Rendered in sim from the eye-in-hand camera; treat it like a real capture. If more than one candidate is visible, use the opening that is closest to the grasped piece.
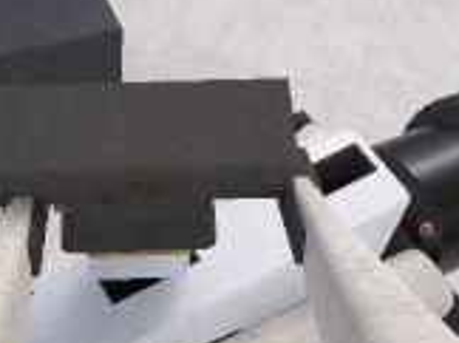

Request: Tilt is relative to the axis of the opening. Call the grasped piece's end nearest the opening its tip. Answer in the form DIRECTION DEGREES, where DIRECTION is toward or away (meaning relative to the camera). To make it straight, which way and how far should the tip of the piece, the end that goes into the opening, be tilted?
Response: toward 8
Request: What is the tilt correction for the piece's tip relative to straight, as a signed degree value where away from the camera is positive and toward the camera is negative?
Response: -8°
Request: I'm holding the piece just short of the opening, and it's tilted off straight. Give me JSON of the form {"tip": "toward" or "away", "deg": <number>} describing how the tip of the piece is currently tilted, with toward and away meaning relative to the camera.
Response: {"tip": "away", "deg": 8}
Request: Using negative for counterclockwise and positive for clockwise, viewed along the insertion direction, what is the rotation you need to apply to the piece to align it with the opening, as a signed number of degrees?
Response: -26°
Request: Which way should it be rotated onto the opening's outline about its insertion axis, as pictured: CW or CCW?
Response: CCW
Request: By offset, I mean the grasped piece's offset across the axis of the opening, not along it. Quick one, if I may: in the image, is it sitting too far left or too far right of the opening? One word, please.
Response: left
